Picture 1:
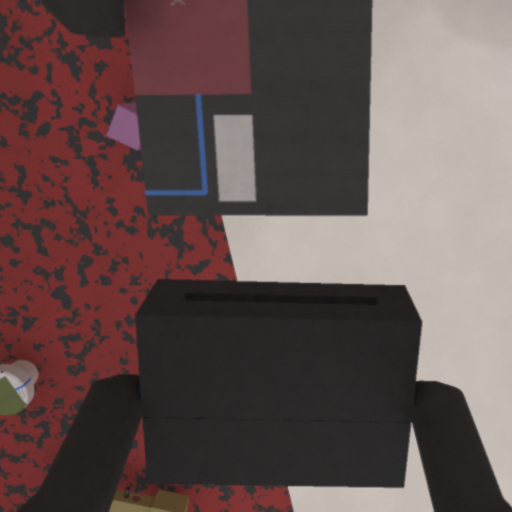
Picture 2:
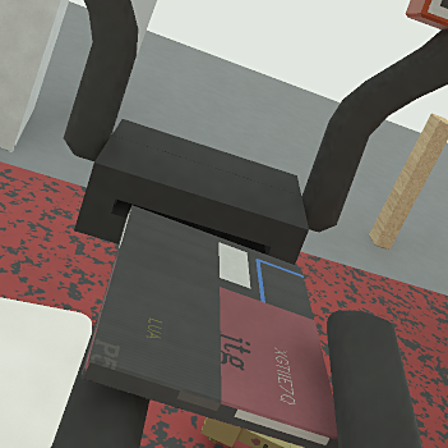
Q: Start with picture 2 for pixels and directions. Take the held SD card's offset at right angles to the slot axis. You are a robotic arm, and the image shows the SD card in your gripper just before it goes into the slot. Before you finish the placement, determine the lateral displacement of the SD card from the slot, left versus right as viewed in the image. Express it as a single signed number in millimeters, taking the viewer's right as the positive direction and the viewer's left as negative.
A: +3.5 mm
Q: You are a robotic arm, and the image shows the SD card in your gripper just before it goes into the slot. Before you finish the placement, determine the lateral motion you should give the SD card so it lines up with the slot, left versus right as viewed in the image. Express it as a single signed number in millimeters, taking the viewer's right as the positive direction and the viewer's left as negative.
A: -3.5 mm
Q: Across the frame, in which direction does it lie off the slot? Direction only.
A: right
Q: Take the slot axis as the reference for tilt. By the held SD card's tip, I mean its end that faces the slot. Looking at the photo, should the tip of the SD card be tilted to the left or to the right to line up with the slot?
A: To the right.
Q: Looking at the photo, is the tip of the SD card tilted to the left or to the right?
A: To the left.
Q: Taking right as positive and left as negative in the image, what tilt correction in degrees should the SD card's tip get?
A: 3°
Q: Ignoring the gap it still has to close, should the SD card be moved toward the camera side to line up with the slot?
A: No
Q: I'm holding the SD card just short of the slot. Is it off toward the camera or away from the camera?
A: It's off toward the camera.
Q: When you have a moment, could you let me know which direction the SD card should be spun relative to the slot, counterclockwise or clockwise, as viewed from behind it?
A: Counterclockwise
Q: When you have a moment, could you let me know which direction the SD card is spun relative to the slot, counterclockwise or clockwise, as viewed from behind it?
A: Clockwise
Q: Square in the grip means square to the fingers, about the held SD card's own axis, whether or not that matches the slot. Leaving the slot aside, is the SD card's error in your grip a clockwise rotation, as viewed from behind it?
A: Yes
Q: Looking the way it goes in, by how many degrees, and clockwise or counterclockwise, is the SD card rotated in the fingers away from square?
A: It's rotated 22° clockwise away from square.
